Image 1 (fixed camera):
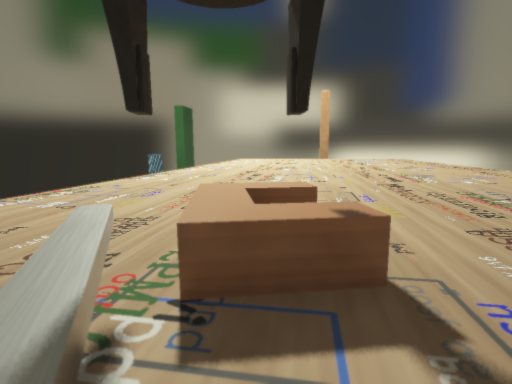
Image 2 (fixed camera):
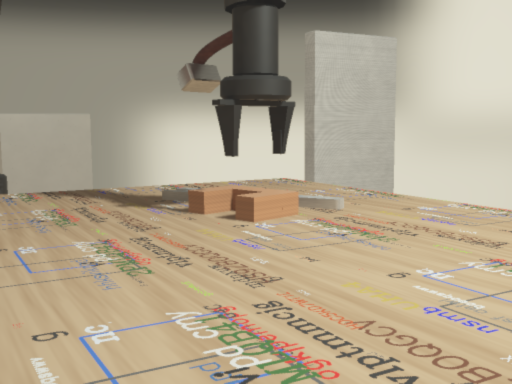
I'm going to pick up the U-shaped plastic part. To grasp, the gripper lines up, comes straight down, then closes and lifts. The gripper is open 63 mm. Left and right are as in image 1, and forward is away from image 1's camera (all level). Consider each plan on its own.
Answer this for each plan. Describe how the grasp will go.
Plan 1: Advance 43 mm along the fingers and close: It's held firmly, and lifts cleanly.
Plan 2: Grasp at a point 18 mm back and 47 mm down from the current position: A finger hits the U-shaped plastic part on the way in.
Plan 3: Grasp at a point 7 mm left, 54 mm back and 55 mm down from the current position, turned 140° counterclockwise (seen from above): A finger hits the wrench on the way in.
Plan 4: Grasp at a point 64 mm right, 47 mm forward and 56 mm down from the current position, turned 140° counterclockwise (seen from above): A finger catches its edge, and pushes it aside.
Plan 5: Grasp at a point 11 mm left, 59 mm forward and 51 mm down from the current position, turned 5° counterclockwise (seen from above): The fingers miss it, and close on air.
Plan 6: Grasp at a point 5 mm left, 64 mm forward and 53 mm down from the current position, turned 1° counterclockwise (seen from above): The fingers miss it, and close on air.
